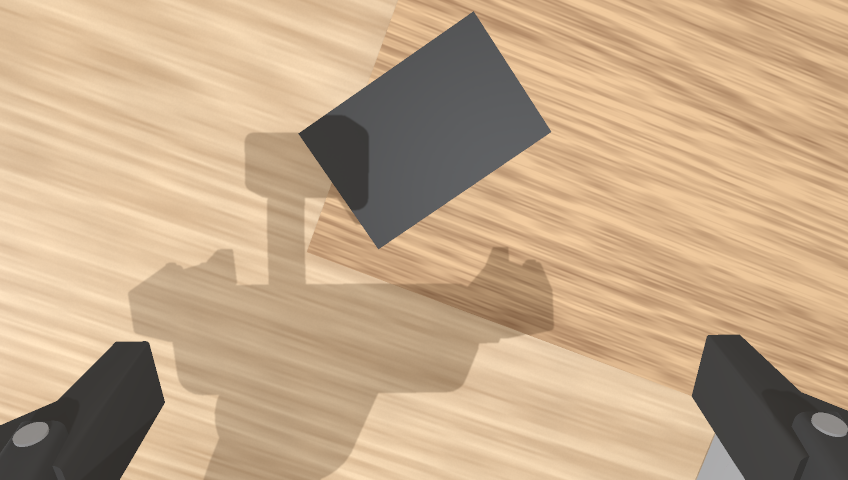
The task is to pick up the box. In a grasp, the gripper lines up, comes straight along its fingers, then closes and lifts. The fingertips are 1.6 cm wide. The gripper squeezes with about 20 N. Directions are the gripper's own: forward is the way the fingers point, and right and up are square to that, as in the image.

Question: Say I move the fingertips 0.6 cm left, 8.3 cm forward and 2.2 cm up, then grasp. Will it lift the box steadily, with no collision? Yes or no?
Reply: Yes
